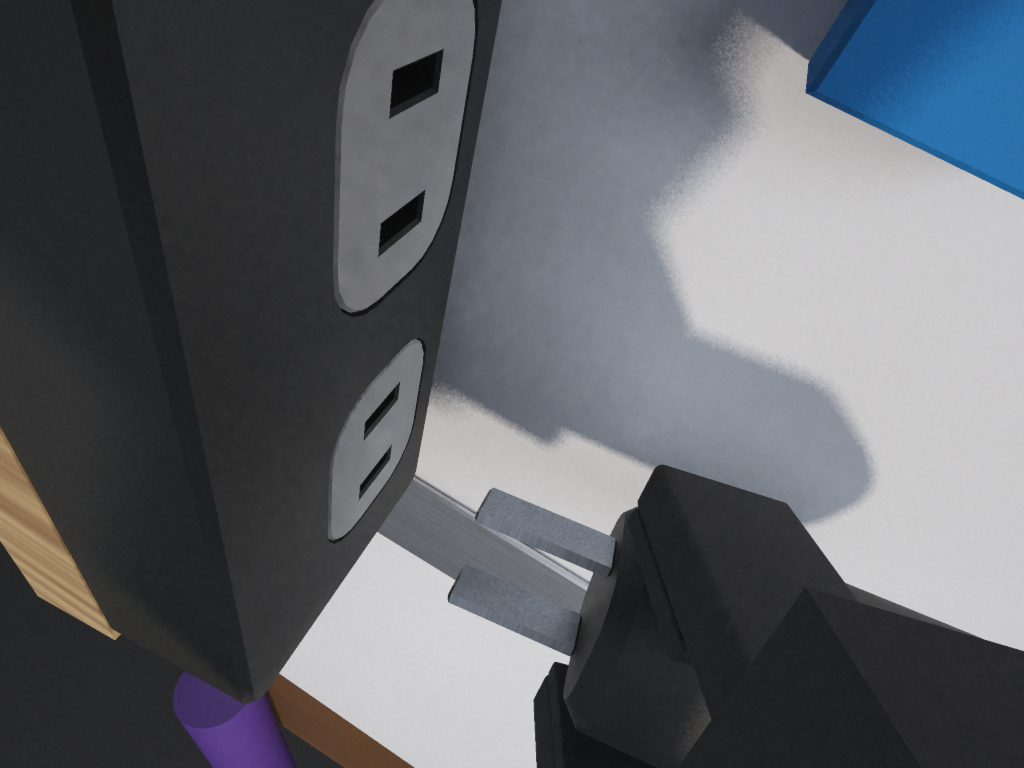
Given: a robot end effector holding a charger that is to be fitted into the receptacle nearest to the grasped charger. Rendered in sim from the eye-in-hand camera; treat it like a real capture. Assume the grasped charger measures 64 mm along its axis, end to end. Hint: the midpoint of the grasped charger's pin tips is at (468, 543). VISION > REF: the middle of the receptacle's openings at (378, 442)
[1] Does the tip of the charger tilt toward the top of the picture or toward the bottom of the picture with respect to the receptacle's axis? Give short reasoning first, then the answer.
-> Tip at (468, 543)
20 mm back along its center line: (617, 608)
If it were straight, that would be at (614, 616)
The difference has a component of 8.7 px toward the top of the picture
At about 8.45 px/mm, that's 8.7 / 8.45 = 1.0 mm
Its rear end leans asin(1.0 / 20) = 3° that way, so its tip points toward the bottom of the picture
So: down

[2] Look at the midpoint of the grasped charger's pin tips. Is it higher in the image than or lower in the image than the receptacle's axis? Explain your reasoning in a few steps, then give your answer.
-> Tip at (468, 543), receptacle at (378, 442)
Gap along the axis ≈ 16.3 mm
Pushed straight in, it lands at (356, 488)
Its miss has a component of 50.5 px toward the bottom of the picture
Scale that way ≈ 7.82 px/mm
Offset = 50.5 / 7.82 = 6.5 mm
So: lower

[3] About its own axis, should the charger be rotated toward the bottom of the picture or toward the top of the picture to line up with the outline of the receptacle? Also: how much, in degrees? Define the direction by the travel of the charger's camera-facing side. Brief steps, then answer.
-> Across its tip, its midline runs from (453, 585) to (483, 498)
Matched to the receptacle, that would run from (460, 571) to (476, 511)
So it's rolled about 21° toward the top of the picture
So: 21° down
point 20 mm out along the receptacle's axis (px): (516, 509)
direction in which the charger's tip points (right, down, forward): [-0.92, -0.36, 0.13]
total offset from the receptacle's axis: 6.5 mm
